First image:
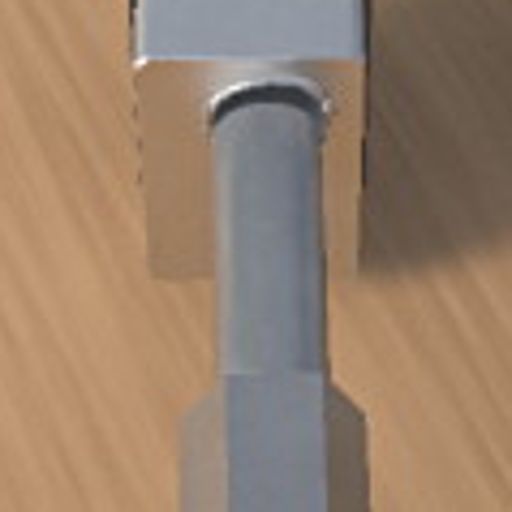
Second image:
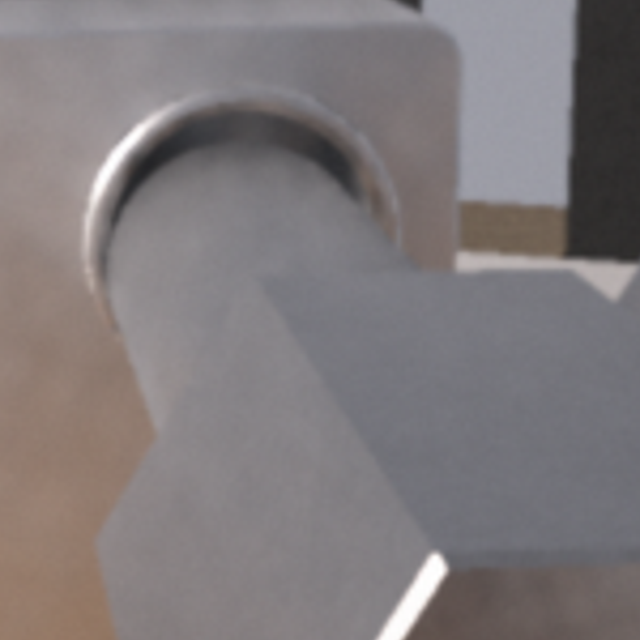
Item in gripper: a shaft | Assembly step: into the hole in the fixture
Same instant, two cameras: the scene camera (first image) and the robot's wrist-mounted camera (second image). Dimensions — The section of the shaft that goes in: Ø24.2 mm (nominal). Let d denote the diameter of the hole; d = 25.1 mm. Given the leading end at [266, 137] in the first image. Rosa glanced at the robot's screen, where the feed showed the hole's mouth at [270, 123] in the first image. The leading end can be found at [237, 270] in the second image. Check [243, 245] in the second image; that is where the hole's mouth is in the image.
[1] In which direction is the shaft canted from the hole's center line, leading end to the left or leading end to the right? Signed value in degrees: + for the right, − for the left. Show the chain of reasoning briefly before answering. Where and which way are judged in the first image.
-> Leading end at [266, 137]
50 mm back along its center line: [271, 325]
If it were straight, that would be at [267, 325]
The difference has a component of 3.6 px to the right
At about 4.78 px/mm, that's 3.6 / 4.78 = 0.8 mm
Its tail end leans asin(0.8 / 50) = 1° that way, so its leading end points to the left
Final answer: -1

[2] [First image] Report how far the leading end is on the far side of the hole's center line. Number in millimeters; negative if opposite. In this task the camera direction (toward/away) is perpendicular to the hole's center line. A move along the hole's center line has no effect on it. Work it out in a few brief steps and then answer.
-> The first image: leading end at [266, 137], hole at [270, 123]
The second image: leading end at [237, 270], hole at [243, 245]
Let g be the gap along the axis, d the offset away from the first image's camera, and s the offset to the right in the first image
s ≈ -0.9 mm
In the first image it looks 3.1 mm out along the axis: 0.79 g + 0.62 d = 3.1
In the second image it looks 1.7 mm out along the axis: 0.25 g + 0.84 d + 0.49 s = 1.7
Solving: g = 2.5 mm, d = 1.8 mm
Final answer: 1.8
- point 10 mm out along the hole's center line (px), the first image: [270, 158]
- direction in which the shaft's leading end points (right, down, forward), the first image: [-0.08, -0.74, 0.67]
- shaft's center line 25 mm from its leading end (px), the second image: [280, 338]
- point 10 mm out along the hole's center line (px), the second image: [257, 269]
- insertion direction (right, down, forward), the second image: [-0.02, -0.27, 0.96]
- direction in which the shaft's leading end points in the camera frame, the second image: [-0.04, -0.27, 0.96]
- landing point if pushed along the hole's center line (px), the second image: [233, 264]
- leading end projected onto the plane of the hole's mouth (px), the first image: [266, 128]

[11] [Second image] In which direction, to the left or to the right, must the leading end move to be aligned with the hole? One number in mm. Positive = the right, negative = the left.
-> 0.8
